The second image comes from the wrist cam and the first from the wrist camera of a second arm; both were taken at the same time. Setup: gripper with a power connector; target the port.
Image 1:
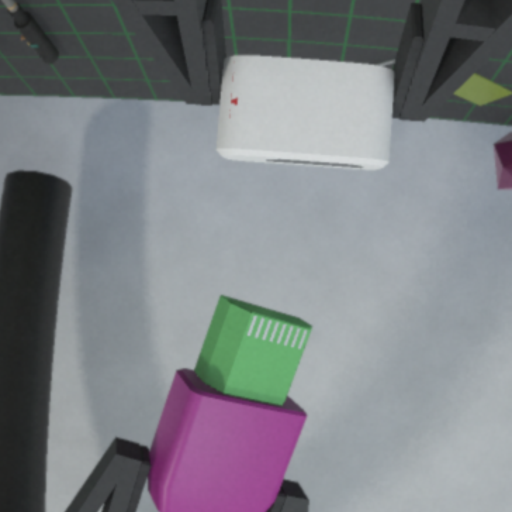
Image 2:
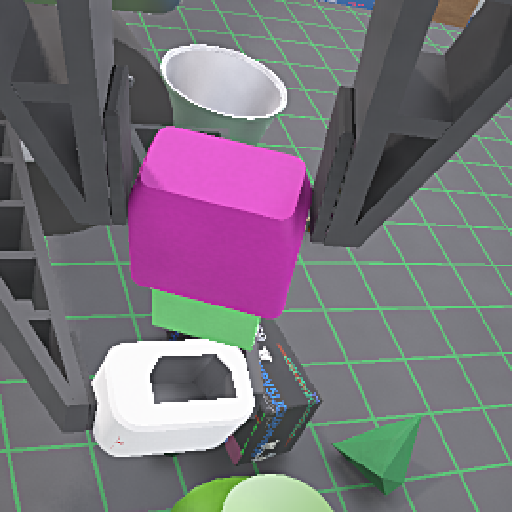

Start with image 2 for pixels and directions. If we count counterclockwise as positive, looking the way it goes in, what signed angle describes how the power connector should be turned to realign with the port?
27°
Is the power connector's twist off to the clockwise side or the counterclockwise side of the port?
clockwise
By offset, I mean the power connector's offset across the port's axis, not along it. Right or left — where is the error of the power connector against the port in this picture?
Left
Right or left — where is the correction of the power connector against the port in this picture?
Right
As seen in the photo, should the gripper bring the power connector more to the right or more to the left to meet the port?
It should bring it more to the right.
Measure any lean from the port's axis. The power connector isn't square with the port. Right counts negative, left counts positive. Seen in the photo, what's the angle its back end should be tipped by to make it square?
-16°
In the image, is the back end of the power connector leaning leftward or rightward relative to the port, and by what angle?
Leftward, 16°
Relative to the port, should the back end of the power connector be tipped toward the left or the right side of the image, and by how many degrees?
Toward the right side, 16 degrees
